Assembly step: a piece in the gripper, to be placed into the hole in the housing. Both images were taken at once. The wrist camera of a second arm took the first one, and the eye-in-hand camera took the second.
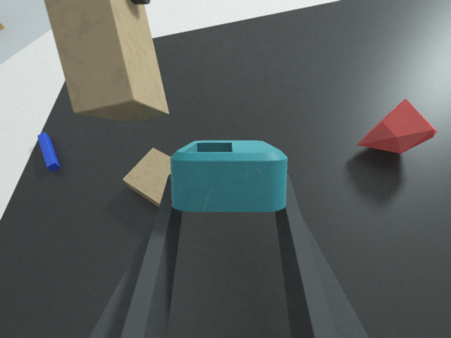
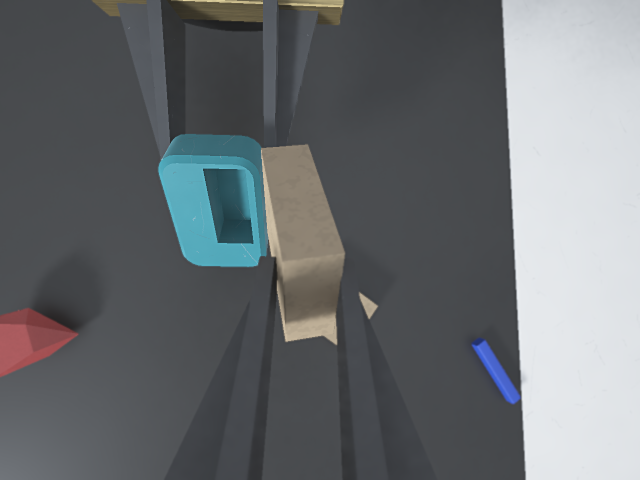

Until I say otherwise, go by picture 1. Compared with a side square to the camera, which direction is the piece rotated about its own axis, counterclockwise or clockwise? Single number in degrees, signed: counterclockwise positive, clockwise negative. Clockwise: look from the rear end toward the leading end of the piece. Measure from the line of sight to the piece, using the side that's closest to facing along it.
-19

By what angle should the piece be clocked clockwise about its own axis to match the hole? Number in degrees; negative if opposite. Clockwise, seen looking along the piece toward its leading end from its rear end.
0

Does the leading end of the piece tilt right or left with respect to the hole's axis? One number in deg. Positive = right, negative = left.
11

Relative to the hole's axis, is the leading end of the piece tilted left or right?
right

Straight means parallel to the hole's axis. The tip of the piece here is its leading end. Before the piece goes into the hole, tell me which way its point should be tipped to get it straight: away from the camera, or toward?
Away

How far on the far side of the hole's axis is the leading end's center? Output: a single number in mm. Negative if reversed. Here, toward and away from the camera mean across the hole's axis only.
-11

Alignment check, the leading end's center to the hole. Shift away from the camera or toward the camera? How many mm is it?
11 mm away
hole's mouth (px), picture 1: (211, 146)
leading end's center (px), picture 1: (132, 114)
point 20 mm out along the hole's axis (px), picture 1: (211, 84)
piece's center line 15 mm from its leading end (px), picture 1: (118, 58)
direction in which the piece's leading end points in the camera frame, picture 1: [0.20, 0.97, 0.11]
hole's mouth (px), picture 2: (230, 209)
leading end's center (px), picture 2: (285, 192)
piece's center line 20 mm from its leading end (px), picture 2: (296, 237)
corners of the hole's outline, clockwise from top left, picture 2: (202, 168), (245, 169), (253, 243), (217, 243)
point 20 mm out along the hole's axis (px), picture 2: (220, 248)
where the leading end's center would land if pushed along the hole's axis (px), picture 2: (287, 173)
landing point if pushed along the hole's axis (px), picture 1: (134, 151)

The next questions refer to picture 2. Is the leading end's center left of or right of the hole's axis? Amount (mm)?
17 mm right
